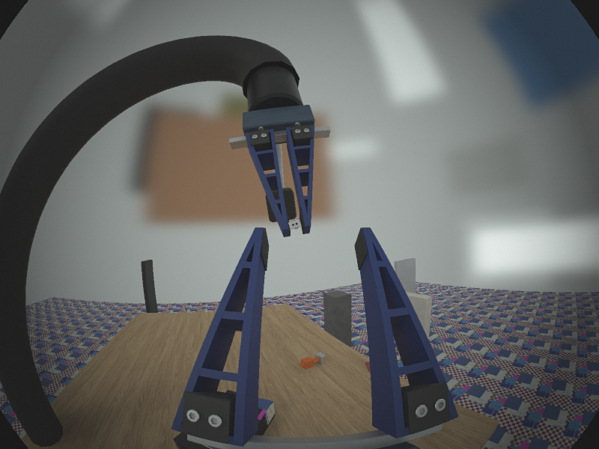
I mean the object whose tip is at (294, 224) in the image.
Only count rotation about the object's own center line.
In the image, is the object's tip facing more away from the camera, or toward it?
Toward

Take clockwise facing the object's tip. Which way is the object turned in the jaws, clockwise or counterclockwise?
Counterclockwise
